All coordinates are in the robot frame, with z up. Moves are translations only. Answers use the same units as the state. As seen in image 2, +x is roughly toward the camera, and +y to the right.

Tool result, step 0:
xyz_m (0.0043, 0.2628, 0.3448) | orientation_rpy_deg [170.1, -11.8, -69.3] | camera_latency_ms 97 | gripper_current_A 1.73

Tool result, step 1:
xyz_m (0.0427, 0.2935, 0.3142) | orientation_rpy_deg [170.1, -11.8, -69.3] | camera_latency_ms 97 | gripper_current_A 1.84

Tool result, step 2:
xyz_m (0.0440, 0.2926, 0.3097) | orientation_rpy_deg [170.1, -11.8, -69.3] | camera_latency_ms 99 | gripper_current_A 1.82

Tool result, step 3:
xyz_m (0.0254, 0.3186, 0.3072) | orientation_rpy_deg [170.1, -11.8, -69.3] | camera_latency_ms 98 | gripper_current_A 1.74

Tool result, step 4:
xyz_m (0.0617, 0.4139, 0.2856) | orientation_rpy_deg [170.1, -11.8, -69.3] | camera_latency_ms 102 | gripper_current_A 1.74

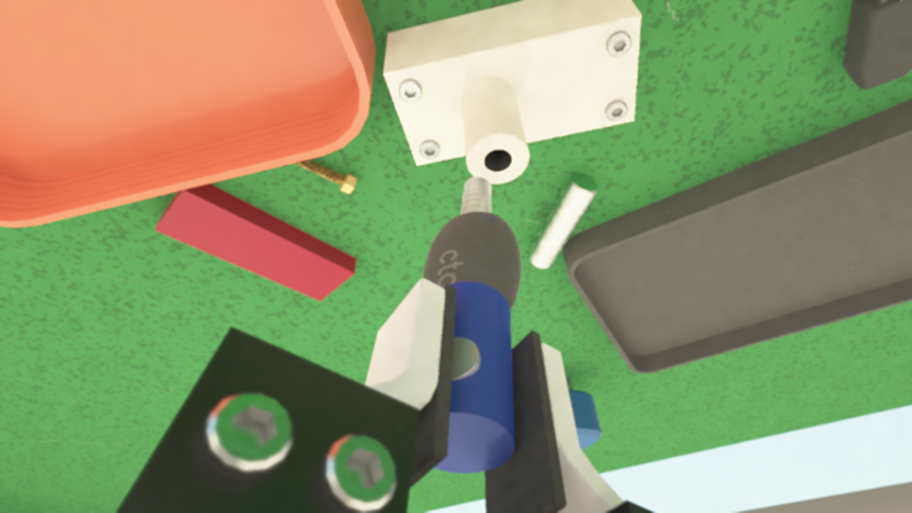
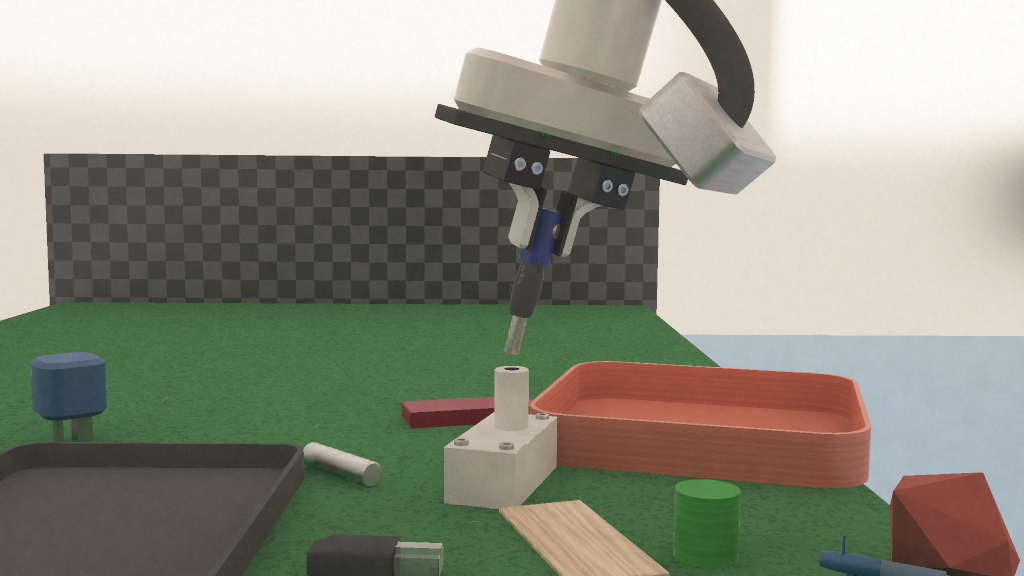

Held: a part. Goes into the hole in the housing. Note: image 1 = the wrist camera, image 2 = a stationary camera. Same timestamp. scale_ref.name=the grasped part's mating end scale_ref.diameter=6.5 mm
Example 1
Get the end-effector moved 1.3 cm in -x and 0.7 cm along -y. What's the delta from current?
(-0.0130, -0.0070, 0.0000)

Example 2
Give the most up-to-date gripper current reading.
1.74 A

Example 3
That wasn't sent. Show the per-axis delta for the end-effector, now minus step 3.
(0.0363, 0.0953, -0.0216)
